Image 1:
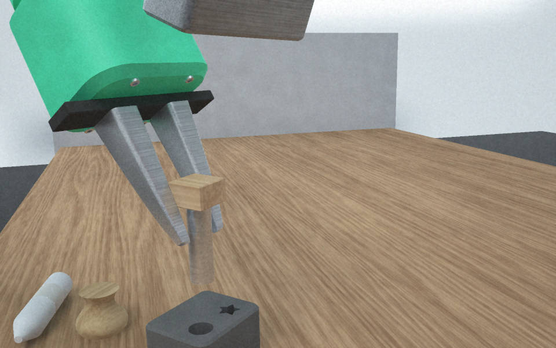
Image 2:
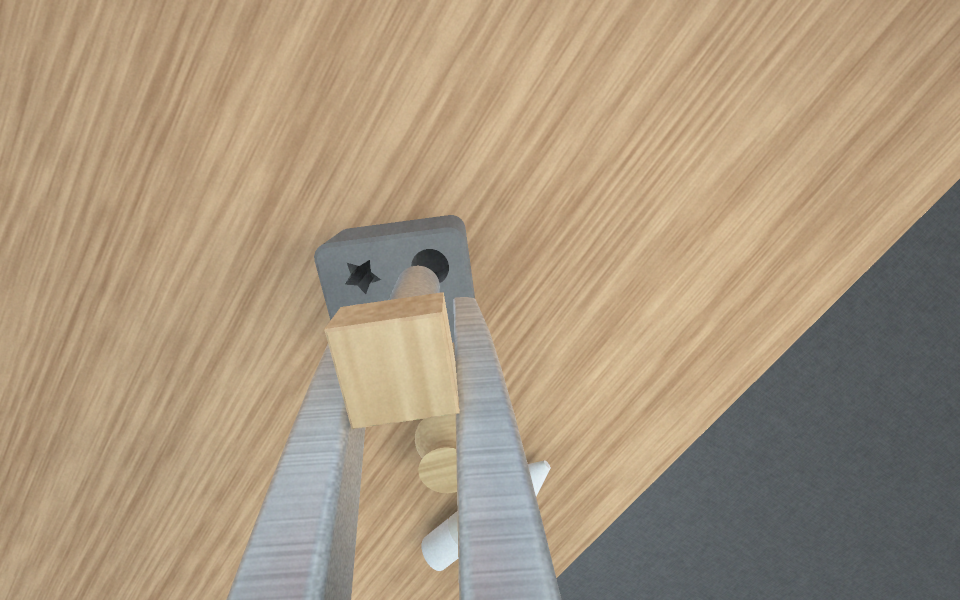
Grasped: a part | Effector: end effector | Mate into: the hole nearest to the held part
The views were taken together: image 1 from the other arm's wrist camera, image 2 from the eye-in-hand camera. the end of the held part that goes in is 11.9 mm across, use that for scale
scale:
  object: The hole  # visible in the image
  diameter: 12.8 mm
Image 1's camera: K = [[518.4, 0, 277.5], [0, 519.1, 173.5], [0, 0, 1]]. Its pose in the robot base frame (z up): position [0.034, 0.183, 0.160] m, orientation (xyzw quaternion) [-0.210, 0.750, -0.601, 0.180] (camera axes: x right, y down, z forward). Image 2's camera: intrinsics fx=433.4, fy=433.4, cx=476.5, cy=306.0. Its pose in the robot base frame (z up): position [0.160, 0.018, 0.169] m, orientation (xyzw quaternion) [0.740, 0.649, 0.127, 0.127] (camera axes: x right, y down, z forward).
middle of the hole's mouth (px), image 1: [200, 328]
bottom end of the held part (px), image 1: [202, 279]
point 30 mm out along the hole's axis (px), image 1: [197, 273]
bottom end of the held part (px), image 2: [418, 286]
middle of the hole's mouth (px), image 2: [430, 267]
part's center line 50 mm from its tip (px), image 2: [395, 371]
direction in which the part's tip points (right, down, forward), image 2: [-0.05, -0.33, 0.94]
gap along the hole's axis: 26.6 mm
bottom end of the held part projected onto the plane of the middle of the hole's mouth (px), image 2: [426, 262]
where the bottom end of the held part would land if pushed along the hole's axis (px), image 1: [205, 328]
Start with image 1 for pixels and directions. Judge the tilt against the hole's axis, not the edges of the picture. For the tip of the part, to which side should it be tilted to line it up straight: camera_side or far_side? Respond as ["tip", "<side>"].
["tip", "camera_side"]
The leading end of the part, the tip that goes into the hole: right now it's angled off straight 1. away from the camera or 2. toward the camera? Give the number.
1
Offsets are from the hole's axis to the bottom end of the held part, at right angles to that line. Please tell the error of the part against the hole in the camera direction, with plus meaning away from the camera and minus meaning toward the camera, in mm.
-0.7 mm
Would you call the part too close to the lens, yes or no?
Yes
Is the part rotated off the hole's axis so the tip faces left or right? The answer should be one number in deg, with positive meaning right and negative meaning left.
+0.2
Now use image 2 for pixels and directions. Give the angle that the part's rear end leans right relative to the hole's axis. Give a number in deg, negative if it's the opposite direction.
+1.0
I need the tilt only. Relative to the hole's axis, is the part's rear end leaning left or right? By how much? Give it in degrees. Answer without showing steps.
right, 1.0°
